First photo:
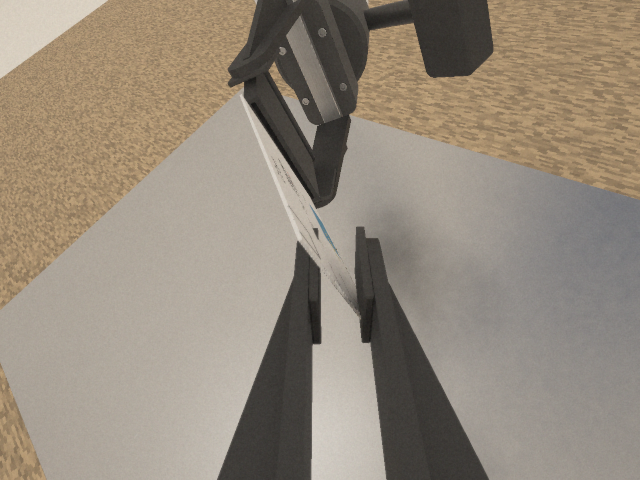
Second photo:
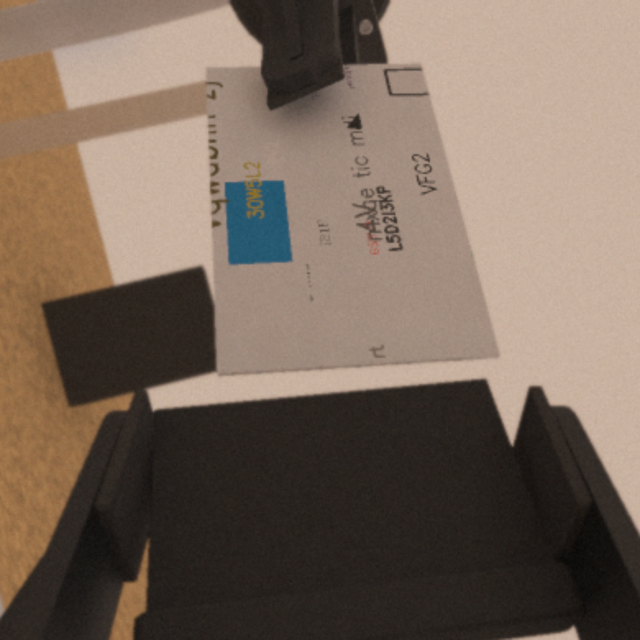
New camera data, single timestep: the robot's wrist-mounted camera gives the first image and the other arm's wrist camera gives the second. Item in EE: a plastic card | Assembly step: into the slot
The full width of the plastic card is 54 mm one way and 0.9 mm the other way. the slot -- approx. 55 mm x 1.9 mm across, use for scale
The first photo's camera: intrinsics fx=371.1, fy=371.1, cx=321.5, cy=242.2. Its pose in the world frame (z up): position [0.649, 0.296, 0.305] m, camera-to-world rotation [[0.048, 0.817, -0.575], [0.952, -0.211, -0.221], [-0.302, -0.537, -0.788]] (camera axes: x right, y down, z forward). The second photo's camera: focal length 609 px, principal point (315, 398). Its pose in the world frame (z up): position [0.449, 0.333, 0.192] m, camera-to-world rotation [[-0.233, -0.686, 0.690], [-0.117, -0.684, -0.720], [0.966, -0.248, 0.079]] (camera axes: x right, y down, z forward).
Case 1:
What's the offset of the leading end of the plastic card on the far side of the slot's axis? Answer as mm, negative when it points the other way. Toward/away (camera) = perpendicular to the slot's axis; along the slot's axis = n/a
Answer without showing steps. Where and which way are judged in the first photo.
-7.6
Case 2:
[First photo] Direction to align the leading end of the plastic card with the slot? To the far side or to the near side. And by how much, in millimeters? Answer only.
Far side, 7.6 mm
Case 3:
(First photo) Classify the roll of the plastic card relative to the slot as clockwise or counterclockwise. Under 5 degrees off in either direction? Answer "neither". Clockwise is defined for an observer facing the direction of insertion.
neither
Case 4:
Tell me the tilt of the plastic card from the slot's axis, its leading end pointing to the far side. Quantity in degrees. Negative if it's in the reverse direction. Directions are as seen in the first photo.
5
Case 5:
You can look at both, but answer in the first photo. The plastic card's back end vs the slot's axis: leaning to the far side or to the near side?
Near side
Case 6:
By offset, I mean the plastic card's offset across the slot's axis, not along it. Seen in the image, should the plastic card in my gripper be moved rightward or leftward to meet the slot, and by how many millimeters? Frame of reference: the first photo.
Rightward, 3.1 mm
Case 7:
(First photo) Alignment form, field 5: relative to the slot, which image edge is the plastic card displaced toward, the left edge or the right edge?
Left edge
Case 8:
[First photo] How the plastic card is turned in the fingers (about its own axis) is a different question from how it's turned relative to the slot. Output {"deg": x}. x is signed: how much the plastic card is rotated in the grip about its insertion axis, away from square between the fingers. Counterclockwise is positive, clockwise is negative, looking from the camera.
{"deg": 25}
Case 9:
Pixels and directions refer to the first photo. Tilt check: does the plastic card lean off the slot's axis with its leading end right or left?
Left
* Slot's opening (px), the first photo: (286, 157)
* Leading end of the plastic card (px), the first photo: (278, 151)
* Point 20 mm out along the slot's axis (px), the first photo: (289, 184)
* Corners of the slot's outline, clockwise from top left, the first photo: (251, 105), (255, 103), (314, 198), (311, 199)
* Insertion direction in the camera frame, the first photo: [-0.13, -0.71, 0.69]
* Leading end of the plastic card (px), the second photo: (361, 366)
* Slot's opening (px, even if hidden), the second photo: (323, 402)
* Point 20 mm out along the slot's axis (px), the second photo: (310, 322)
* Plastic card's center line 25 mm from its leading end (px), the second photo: (345, 260)
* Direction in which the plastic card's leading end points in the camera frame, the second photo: [0.10, 0.89, -0.43]
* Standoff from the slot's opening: 7.4 mm
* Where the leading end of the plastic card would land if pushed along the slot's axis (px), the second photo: (368, 397)
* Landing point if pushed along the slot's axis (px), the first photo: (277, 142)
